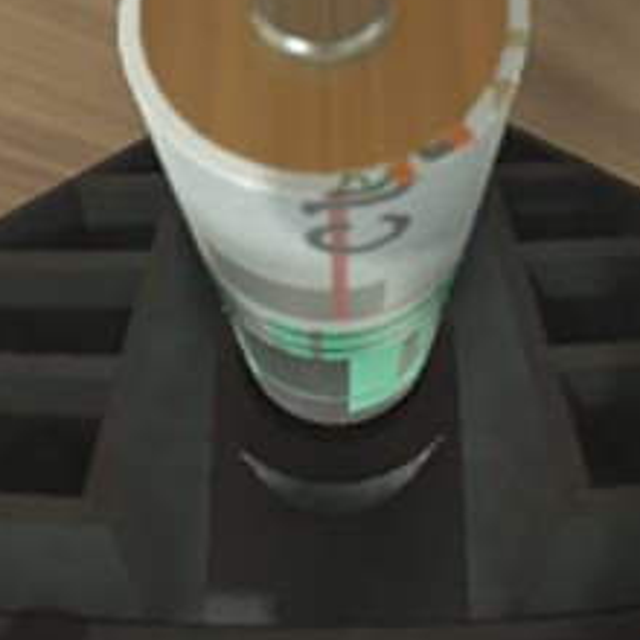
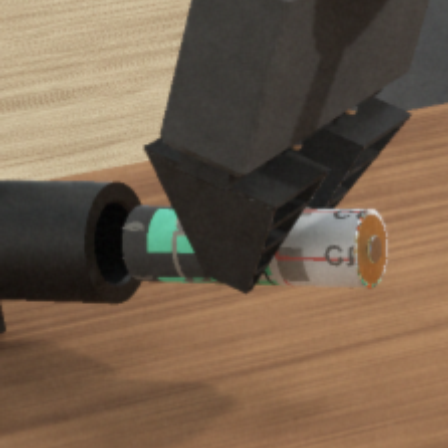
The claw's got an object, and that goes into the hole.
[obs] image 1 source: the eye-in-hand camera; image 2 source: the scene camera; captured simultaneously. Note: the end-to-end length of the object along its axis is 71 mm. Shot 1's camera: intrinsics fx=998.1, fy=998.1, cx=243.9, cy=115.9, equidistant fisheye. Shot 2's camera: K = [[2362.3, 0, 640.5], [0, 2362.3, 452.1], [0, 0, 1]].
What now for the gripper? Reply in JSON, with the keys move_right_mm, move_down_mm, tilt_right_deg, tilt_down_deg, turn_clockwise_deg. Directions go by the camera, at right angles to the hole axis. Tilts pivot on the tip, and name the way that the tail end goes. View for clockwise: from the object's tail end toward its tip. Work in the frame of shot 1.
{"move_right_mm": -0.2, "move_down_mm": -0.1, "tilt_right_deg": 0, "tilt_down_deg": 0, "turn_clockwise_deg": 0}
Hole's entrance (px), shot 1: [335, 347]
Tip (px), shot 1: [336, 334]
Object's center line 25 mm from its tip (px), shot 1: [334, 269]
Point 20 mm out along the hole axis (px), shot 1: [334, 304]
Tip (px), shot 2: [141, 243]
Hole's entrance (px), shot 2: [117, 243]
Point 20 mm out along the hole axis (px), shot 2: [181, 244]
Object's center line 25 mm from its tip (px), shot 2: [221, 245]
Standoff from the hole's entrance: 7.6 mm
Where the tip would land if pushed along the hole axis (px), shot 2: [117, 242]
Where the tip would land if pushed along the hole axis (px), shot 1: [336, 348]
